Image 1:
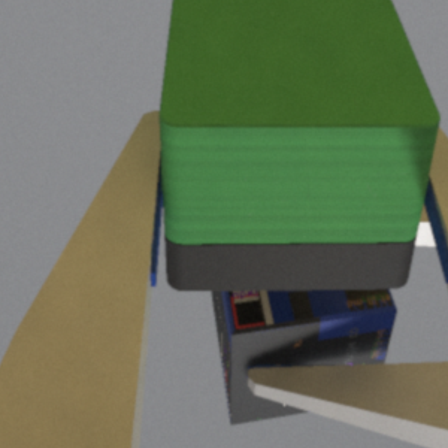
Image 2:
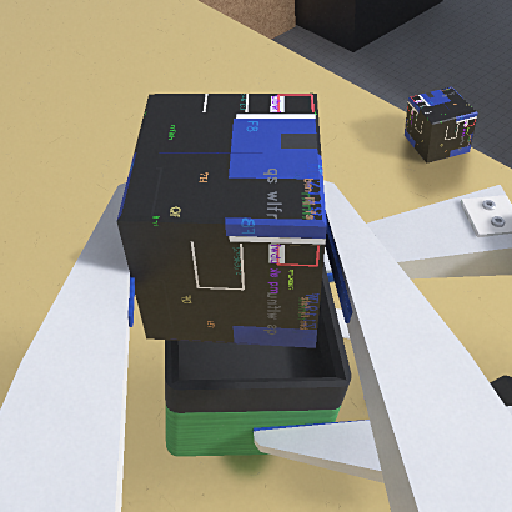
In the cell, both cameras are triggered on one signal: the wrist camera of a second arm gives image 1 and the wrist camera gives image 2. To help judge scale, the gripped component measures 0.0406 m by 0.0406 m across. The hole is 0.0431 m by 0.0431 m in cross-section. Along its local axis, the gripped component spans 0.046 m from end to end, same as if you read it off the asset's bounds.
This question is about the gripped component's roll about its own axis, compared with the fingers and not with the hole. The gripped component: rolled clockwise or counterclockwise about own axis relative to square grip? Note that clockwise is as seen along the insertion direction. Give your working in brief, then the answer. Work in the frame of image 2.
Across its leading end, its midline runs from (161, 272) to (308, 277)
Square in the fingers, that would run from (161, 280) to (307, 269)
So it's rolled about 8° clockwise
=> clockwise
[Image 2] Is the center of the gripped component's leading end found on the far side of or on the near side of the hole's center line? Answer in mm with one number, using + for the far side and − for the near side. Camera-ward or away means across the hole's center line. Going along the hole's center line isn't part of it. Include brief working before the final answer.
Image 2: leading end at (234, 275), hole at (250, 306)
Image 1: leading end at (297, 249), hole at (280, 202)
Let g be the gap along the axis, d the offset away from image 2's camera, and s the offset to the right in image 2
s ≈ -5.5 mm
In image 2 it looks 7.2 mm out along the axis: 0.57 g + 0.82 d + 0.02 s = 7.2
In image 1 it looks 5.1 mm across the axis (right is positive): -0.95 d + 0.31 s = 5.1
Solving: g = 23.1 mm, d = -7.2 mm
=> -7.2
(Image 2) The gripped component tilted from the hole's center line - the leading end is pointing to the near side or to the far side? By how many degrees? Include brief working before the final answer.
If it were straight, the gripped component would be seen about 37° from end-on
It's seen about 36° from end-on
Its rear end leans 37 - 36 = 1° to the near side, so its leading end points to the far side
=> far side, 1°
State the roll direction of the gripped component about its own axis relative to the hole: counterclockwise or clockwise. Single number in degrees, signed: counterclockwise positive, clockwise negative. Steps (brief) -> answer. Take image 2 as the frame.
Across its leading end, its midline runs from (161, 272) to (308, 277)
Matched to the hole, that would run from (161, 280) to (307, 269)
So it's rolled about 8° clockwise
=> -8
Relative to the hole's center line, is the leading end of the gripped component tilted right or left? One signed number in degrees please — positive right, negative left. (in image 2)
6
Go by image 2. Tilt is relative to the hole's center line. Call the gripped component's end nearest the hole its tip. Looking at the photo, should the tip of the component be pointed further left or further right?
It should be pointed further left.
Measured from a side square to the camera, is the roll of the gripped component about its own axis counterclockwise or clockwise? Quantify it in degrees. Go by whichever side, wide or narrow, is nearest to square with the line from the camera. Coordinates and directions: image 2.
clockwise, 6°
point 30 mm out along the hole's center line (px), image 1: (275, 289)
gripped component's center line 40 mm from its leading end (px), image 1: (289, 335)
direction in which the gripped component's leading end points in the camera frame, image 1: [0.02, -0.80, -0.60]
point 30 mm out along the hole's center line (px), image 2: (259, 241)
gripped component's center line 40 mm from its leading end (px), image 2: (226, 167)
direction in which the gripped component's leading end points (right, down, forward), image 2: [0.09, 0.75, 0.66]
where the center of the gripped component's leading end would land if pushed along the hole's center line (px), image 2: (228, 324)
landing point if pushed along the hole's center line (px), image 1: (303, 181)
